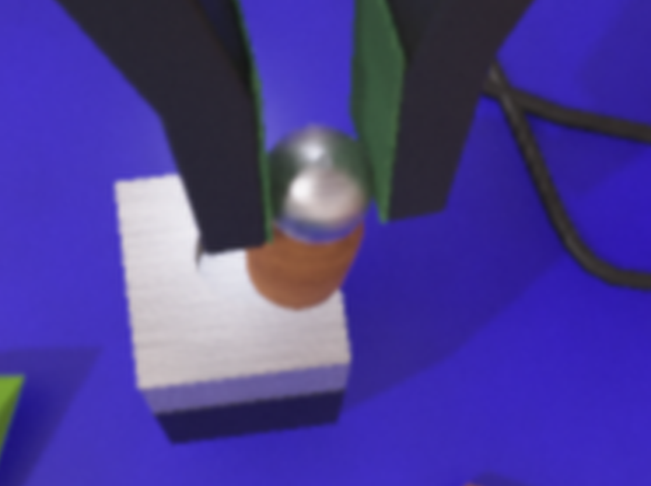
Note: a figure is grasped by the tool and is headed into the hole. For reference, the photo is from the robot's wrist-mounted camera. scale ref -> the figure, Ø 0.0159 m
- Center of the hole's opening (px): (247, 251)
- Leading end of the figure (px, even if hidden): (295, 260)
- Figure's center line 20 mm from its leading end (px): (308, 215)
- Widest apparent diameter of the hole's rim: 106 px
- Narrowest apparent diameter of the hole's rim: 101 px
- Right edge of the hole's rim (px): (300, 250)
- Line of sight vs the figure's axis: 18.1°
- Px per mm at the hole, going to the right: 6.0
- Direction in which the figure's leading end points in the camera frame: [-0.11, 0.11, 0.99]
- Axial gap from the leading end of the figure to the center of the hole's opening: 13.3 mm
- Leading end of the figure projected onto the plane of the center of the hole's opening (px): (295, 289)
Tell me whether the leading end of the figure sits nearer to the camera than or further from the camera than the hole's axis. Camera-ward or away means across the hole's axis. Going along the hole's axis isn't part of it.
Nearer
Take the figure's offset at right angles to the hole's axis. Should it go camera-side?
No.
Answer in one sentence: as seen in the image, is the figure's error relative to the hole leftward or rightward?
Its error is rightward.
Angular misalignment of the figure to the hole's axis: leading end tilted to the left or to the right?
Left
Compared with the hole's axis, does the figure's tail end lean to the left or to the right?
Right
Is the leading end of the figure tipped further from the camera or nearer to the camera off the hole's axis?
Further
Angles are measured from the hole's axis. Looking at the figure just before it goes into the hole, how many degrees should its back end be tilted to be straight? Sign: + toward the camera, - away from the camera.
-3.1°
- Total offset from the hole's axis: 10.2 mm
